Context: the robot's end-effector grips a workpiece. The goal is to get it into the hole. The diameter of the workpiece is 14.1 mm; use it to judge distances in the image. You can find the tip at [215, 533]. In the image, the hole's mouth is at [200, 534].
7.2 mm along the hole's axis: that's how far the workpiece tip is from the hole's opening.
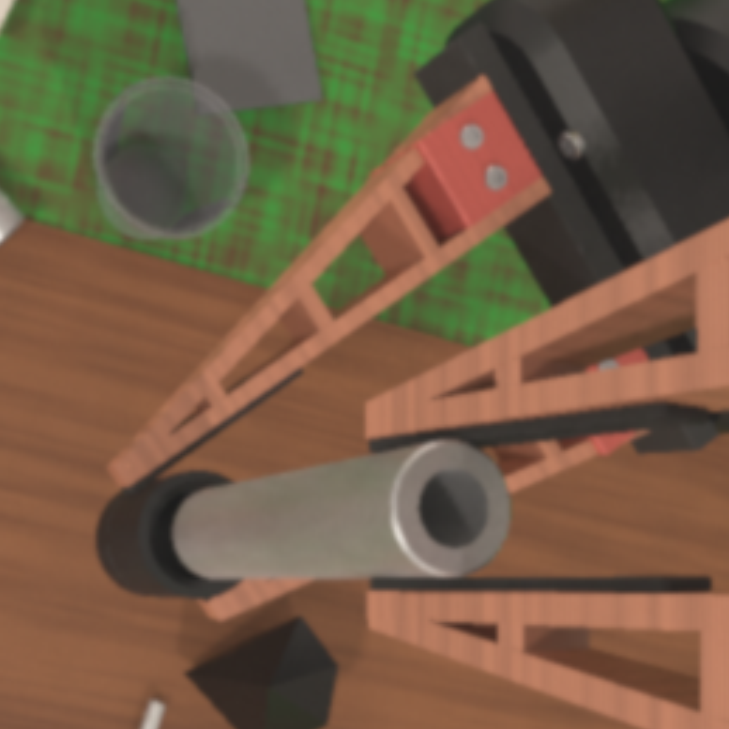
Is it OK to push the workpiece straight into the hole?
Yes. It's lined up and straight, so guide it straight in.
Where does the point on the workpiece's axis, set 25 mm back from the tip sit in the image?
[278, 526]
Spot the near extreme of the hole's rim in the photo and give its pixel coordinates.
[157, 538]
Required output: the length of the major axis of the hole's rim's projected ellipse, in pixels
90 px
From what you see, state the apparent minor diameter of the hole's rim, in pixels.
85 px
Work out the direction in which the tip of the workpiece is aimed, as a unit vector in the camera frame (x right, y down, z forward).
[-0.34, 0.01, 0.94]
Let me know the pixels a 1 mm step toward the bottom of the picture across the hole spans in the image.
6.2
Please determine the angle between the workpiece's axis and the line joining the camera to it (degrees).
20°
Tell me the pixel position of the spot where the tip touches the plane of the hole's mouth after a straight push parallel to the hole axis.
[200, 534]
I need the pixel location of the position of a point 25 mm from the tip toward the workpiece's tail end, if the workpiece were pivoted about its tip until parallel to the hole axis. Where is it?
[278, 526]
